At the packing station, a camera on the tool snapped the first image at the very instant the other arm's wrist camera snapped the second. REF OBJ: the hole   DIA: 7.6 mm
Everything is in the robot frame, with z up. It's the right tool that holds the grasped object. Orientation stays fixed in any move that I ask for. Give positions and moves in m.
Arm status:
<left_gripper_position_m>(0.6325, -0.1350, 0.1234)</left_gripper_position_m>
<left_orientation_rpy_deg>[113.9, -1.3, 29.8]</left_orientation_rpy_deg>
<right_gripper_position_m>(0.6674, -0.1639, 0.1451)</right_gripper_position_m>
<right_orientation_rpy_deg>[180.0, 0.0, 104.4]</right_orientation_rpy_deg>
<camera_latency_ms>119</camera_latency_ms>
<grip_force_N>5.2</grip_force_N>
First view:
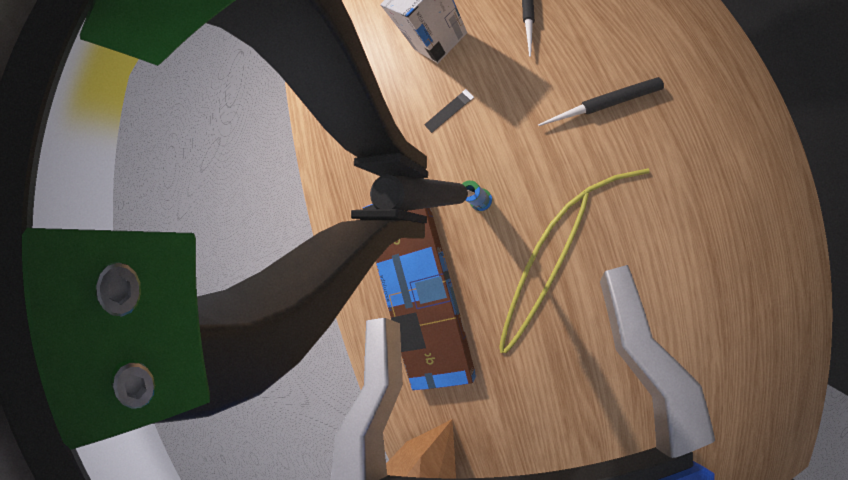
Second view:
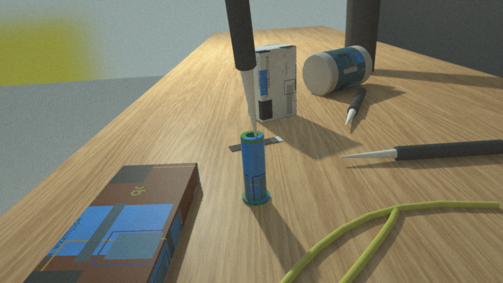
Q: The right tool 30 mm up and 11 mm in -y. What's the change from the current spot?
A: (0.0000, -0.0110, 0.0300)
